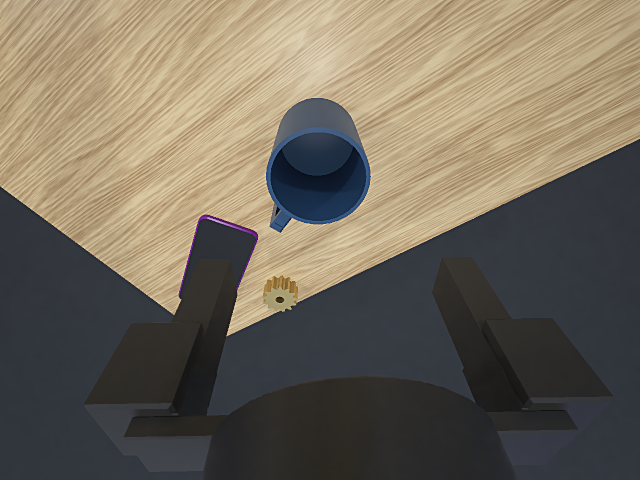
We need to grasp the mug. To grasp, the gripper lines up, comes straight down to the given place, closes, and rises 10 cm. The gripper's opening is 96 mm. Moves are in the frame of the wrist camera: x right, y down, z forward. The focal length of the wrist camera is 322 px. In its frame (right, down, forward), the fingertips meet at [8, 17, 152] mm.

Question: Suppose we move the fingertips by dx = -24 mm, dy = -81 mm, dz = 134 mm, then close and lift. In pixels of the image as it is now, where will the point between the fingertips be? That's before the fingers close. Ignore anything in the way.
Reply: [301, 168]

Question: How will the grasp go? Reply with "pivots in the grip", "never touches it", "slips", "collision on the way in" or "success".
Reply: collision on the way in

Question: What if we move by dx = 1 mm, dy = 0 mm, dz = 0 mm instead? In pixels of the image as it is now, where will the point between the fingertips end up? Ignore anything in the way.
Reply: [338, 276]

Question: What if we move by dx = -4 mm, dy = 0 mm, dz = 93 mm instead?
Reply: [325, 262]

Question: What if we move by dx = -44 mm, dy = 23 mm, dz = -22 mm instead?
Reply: [231, 338]

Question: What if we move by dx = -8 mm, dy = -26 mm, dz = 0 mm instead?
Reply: [318, 221]

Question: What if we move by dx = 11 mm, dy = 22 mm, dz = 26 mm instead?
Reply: [353, 310]

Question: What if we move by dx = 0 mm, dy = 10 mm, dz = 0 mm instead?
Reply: [336, 297]

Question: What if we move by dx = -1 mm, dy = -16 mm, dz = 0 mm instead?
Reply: [332, 242]

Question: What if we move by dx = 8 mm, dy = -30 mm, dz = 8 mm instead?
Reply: [351, 214]
